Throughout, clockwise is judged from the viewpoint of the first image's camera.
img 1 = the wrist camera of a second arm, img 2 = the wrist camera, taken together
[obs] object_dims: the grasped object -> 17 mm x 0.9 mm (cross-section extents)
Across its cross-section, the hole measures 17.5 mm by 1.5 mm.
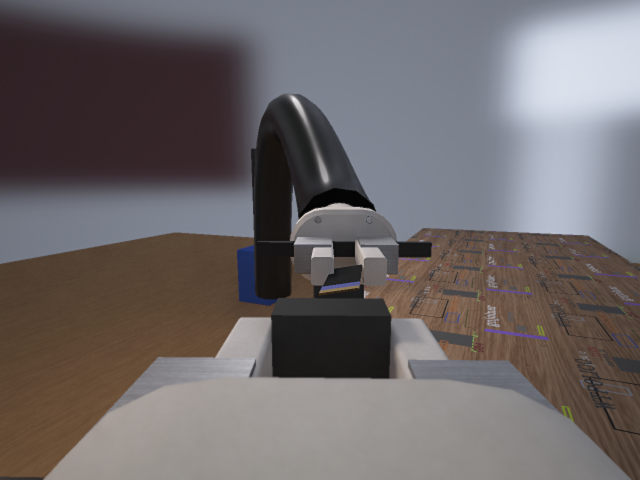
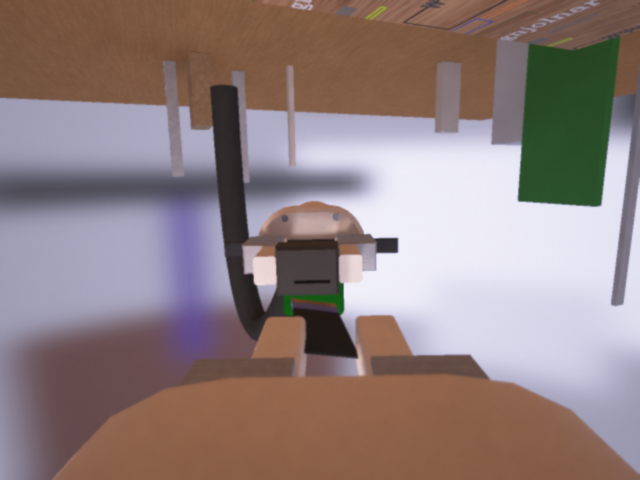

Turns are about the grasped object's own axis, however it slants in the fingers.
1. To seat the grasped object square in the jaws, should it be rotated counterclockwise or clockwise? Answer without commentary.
Clockwise
